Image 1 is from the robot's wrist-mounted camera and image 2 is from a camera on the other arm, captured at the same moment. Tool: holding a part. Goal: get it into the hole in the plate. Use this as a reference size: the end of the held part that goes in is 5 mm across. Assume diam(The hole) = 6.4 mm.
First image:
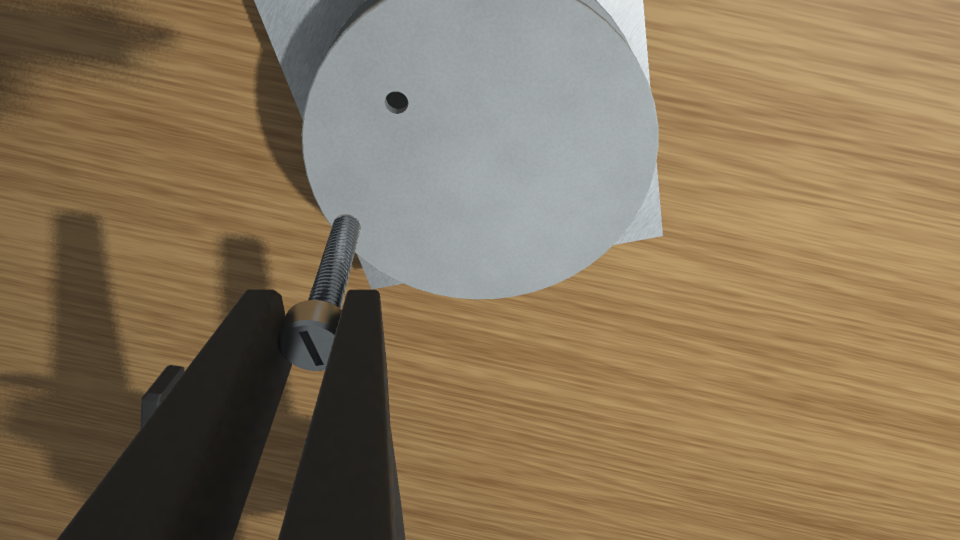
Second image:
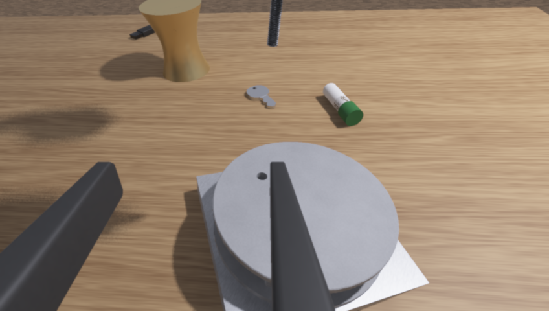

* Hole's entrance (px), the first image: [396, 102]
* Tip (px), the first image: [347, 225]
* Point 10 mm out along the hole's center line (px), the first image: [392, 118]
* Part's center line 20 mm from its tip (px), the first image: [326, 297]
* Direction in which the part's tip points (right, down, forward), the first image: [0.00, -0.59, 0.81]
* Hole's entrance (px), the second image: [262, 176]
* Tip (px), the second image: [272, 45]
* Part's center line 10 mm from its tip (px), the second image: [274, 21]
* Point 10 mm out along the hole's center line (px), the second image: [263, 163]
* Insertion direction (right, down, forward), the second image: [-0.09, 0.75, 0.65]
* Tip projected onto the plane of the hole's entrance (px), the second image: [259, 166]
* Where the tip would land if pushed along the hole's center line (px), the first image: [391, 72]
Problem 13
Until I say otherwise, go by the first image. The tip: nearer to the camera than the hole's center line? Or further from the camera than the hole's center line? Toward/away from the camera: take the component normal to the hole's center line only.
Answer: Nearer
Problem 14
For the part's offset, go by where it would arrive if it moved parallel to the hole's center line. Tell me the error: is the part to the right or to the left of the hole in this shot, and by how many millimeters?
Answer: To the left, 3 millimeters
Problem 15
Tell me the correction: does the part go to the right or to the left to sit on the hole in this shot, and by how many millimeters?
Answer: To the right, 3 millimeters
